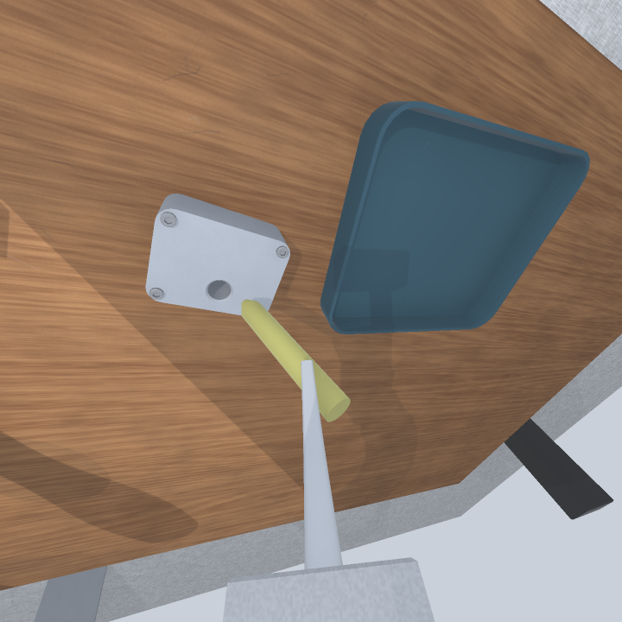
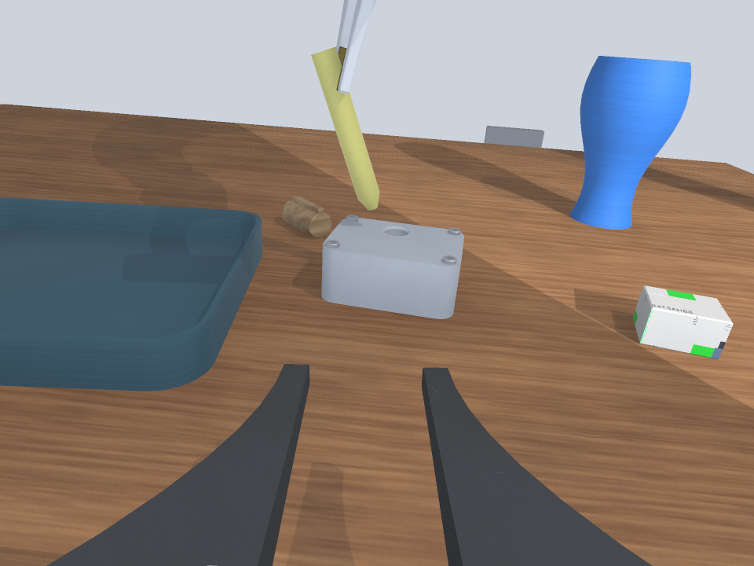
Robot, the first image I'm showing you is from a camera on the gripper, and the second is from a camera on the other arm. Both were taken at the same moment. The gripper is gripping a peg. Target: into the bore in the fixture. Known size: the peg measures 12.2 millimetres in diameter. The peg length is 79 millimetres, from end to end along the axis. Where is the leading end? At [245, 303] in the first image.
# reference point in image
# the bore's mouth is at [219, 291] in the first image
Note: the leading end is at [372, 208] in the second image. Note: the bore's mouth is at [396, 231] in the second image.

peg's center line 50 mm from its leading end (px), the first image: [295, 361]
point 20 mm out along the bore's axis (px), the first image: [220, 311]
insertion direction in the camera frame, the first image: [-0.28, -0.57, 0.77]
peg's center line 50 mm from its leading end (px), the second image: [343, 114]
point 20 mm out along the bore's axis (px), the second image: [399, 194]
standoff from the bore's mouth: 1.18 cm
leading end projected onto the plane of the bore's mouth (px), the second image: [371, 229]
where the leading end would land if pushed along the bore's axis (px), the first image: [243, 292]
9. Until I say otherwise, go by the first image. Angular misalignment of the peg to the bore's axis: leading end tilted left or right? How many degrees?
left, 20.3 degrees
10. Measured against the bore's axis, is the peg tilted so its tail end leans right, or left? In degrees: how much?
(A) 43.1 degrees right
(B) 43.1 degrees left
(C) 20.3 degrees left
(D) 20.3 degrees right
D
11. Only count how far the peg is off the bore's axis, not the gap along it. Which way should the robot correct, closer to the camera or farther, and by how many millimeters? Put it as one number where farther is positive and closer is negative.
-2.3 mm
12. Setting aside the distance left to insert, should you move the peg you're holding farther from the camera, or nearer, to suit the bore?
Nearer
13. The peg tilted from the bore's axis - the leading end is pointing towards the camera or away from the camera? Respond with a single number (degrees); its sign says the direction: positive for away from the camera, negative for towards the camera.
-2.9
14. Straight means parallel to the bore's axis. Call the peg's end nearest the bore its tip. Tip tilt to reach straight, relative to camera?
2.9° away from the camera.
